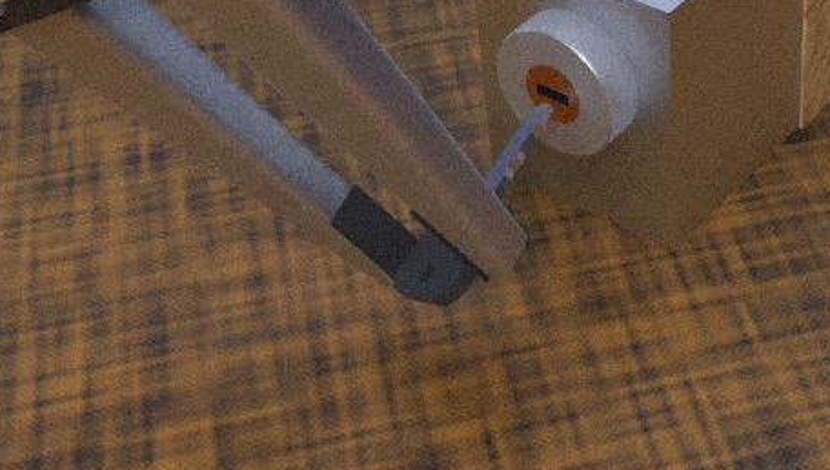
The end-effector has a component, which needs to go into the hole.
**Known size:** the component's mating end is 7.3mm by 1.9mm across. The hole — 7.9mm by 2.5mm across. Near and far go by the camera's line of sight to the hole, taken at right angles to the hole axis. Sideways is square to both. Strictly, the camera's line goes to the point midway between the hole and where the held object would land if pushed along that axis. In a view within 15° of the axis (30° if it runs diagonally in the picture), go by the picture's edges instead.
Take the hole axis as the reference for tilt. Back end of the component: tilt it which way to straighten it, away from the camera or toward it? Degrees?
Toward the camera, 18°
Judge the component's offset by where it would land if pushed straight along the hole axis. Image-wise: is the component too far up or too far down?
Too far down
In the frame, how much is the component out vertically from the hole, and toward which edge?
1.2 mm, toward the bottom edge
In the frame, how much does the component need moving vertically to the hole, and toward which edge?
1.2 mm, toward the top edge
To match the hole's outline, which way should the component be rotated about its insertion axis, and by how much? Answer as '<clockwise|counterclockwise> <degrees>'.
clockwise 31
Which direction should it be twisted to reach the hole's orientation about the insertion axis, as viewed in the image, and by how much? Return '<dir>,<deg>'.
clockwise,31
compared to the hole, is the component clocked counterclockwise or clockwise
counterclockwise
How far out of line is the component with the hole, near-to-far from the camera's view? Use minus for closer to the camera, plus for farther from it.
+1.3 mm
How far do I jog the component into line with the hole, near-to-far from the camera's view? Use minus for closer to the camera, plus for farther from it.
-1.3 mm
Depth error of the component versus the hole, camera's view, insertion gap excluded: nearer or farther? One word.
farther
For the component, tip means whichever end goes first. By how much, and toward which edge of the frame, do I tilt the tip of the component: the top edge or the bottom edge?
16° toward the bottom edge
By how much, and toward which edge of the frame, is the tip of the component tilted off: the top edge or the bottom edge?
16° toward the top edge
